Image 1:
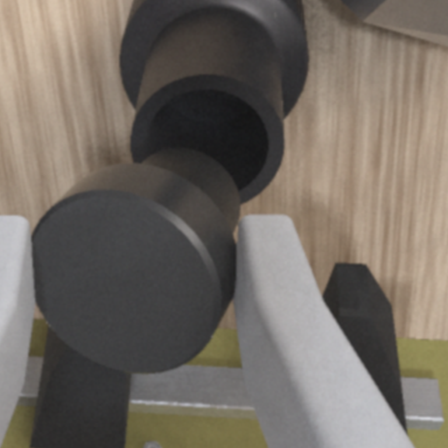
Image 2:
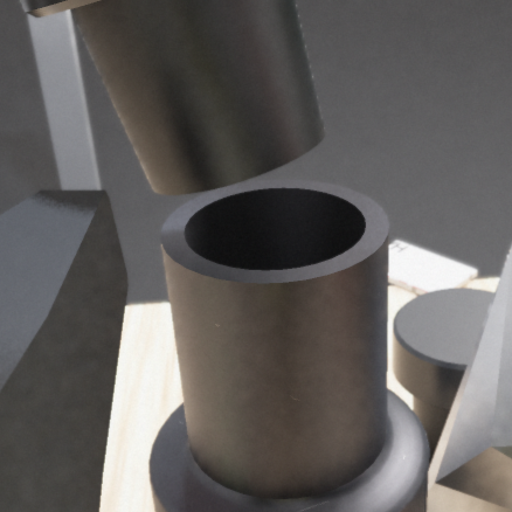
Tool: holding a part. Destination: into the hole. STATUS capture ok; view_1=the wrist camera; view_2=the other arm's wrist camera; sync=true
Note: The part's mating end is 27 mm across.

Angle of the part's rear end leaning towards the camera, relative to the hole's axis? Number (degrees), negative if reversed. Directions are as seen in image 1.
6
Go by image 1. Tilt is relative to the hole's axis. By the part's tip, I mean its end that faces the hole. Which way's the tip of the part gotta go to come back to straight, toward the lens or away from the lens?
Toward
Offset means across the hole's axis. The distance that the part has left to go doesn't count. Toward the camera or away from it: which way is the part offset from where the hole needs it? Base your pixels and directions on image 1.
Away
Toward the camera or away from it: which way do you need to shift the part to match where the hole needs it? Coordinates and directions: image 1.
Toward
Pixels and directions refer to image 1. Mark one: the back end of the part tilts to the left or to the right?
left
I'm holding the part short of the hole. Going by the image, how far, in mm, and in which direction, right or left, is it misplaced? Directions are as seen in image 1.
3.7 mm, left
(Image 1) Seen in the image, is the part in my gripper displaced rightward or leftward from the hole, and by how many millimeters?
Leftward, 3.7 mm
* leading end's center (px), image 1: (184, 202)
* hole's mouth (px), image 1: (206, 146)
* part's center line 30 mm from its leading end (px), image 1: (136, 265)
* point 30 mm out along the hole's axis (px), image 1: (201, 219)
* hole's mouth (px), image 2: (275, 225)
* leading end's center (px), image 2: (238, 157)
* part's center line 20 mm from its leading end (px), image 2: (188, 10)
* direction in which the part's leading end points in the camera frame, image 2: [0.28, 0.88, 0.39]
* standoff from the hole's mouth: 13.6 mm
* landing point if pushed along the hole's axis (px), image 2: (246, 246)
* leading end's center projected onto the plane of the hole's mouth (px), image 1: (187, 170)
